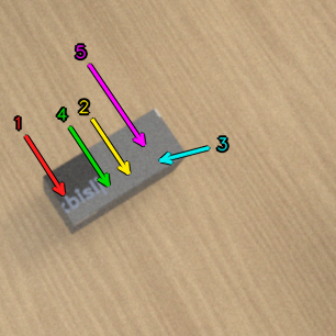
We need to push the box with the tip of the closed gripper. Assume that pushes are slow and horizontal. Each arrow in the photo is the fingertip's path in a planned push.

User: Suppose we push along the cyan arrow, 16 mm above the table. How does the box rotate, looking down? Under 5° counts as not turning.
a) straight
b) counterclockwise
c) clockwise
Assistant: a
